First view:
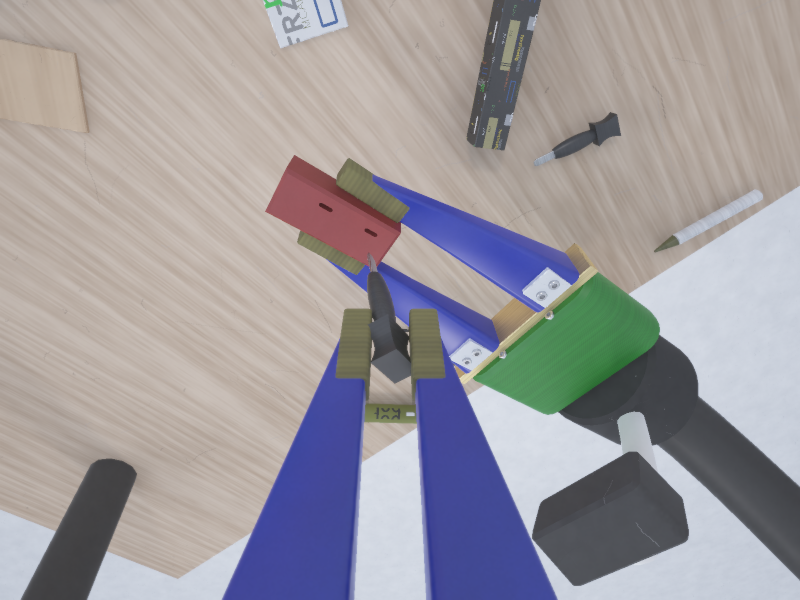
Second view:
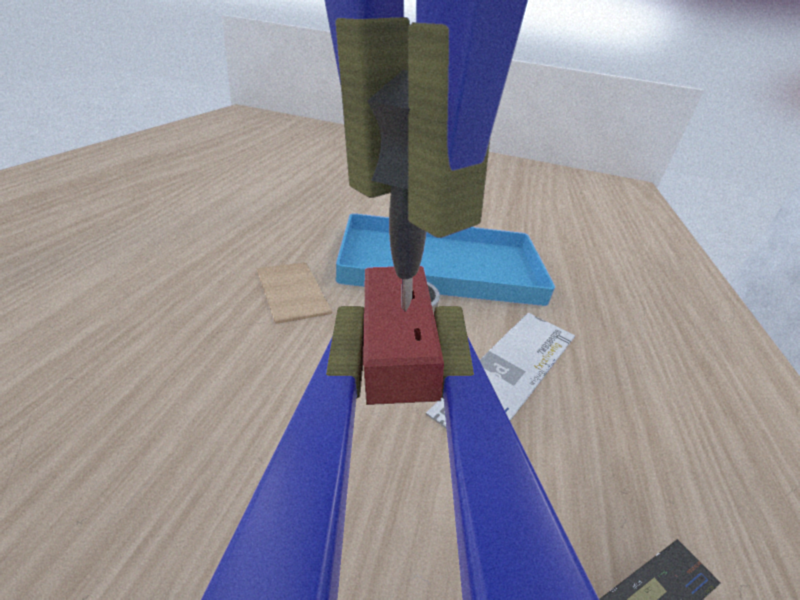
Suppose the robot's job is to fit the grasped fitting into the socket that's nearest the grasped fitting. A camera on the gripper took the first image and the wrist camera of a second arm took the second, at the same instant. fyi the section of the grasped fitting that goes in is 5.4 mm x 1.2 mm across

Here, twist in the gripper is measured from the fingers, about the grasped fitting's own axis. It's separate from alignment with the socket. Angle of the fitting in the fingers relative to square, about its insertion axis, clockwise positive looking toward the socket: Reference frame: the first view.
-30°
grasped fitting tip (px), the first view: (370, 255)
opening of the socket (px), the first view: (370, 232)
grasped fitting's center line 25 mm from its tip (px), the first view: (379, 296)
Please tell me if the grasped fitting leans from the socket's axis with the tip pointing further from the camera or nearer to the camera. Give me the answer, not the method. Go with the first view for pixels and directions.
nearer
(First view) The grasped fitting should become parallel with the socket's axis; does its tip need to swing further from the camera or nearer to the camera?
further
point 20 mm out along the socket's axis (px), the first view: (368, 256)
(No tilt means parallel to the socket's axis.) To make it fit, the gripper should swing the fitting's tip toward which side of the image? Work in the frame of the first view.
Right
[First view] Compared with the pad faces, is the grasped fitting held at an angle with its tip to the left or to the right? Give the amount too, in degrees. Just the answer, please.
left, 10°
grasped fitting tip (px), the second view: (406, 308)
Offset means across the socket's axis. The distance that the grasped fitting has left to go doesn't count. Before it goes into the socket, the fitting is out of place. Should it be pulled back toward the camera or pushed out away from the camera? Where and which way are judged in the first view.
Pulled back
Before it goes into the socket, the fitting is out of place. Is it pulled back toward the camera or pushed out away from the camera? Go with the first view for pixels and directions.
Pushed out
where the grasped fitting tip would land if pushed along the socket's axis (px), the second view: (406, 340)
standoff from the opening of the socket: 11.5 mm
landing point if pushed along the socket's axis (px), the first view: (371, 241)
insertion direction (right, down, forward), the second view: [0.00, 0.82, 0.57]
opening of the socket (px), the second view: (417, 334)
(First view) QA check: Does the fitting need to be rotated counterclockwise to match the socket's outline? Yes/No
Yes
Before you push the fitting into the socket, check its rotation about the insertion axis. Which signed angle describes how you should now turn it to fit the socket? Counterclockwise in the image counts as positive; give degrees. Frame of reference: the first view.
+27°
